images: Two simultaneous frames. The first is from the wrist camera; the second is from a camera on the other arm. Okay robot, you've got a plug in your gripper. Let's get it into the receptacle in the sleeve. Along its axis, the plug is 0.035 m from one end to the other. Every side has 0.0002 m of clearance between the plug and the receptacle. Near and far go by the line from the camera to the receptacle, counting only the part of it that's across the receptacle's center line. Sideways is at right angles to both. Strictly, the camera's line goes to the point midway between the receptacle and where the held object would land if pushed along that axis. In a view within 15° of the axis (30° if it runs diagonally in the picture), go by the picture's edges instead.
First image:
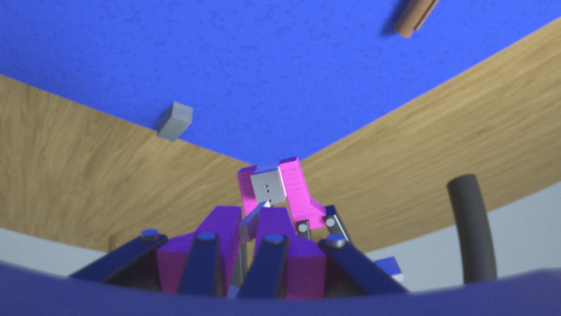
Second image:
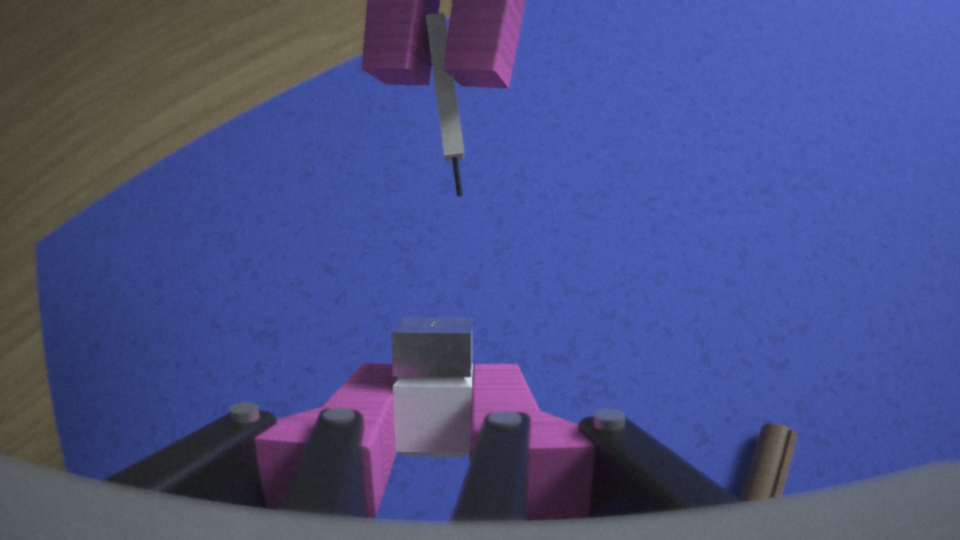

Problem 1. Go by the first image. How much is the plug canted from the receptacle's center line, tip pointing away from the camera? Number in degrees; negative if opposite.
-4
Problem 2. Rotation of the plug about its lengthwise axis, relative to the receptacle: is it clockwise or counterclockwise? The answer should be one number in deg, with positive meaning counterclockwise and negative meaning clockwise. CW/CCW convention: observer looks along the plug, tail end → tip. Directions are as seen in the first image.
+3
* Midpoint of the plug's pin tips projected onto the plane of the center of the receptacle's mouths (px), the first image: x=277, y=189
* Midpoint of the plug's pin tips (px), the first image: x=271, y=203
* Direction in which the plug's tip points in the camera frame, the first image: [0.23, -0.16, 0.96]
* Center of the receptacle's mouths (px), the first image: x=267, y=188
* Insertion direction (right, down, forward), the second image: [0.00, 1.00, 0.08]
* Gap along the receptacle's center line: 23.7 mm
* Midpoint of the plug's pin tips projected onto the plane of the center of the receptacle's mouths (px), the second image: x=460, y=325
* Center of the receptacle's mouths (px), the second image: x=434, y=324
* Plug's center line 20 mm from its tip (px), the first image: x=256, y=219
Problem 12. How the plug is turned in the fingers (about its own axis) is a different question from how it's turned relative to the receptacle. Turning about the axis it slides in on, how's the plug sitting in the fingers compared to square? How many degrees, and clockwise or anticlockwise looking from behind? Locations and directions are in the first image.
17 degrees anticlockwise
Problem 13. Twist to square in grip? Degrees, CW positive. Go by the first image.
+17°
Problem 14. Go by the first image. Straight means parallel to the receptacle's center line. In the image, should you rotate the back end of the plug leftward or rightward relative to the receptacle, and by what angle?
Rightward, 7°
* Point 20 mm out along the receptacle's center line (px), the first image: x=261, y=200
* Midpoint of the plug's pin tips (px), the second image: x=459, y=195
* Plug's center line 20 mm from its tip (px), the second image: x=445, y=89
